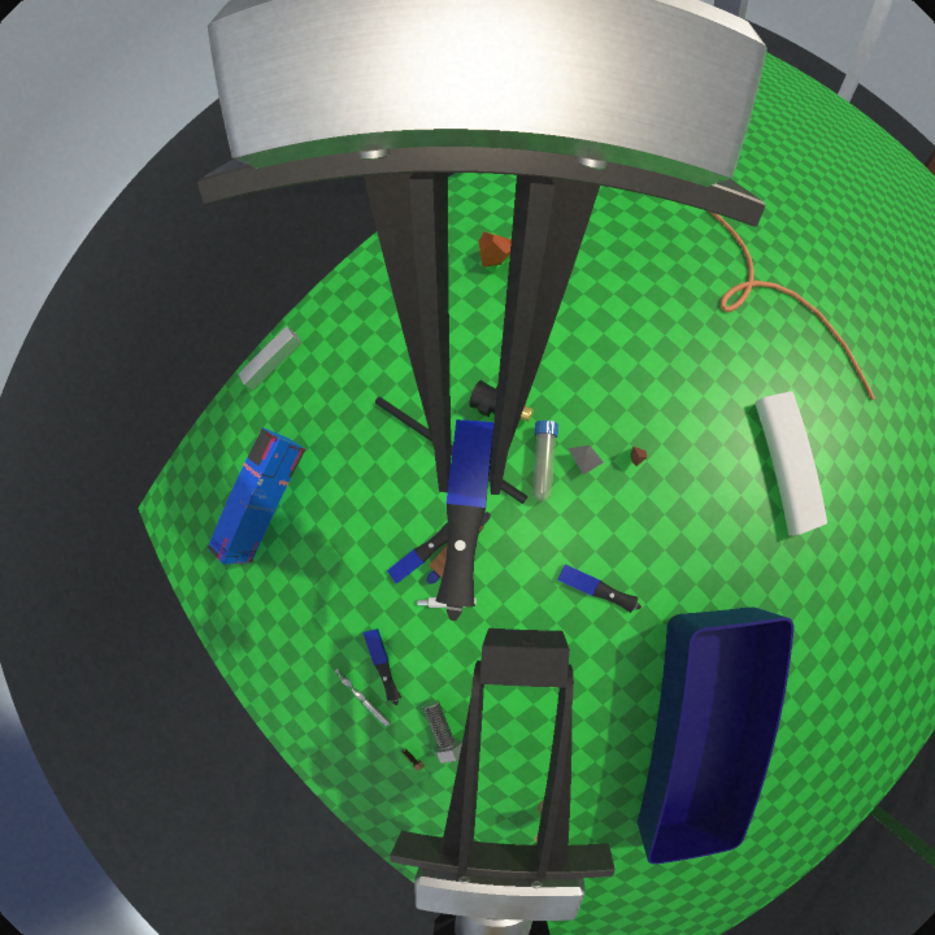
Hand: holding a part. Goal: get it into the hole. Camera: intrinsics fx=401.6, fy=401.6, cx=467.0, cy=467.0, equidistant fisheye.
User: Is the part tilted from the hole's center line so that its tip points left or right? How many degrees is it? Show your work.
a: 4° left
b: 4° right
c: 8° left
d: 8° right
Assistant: Tip at [453, 620]
50 mm back along its center line: [468, 488]
If it were straight, that would be at [458, 487]
The difference has a component of 9.0 px right
At about 2.68 px/mm, that's 9.0 / 2.68 = 3.4 mm
Its tail end leans asin(3.4 / 50) = 4° that way, so its tip points left
So: a
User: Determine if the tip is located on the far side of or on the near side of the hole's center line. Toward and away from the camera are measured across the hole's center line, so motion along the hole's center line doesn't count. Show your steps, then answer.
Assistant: Tip at [453, 620], hole at [530, 643]
Gap along the axis ≈ 8.7 mm
Pushed straight in, it lands at [452, 642]
Its miss has a component of 2.2 px to the near side
Scale that way ≈ 0.76 px/mm
Offset = 2.2 / 0.76 = 2.9 mm
So: Near side
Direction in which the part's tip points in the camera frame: [-0.11, 0.98, -0.15]
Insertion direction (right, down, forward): [-0.04, 0.99, -0.13]
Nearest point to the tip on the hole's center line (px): [531, 621]
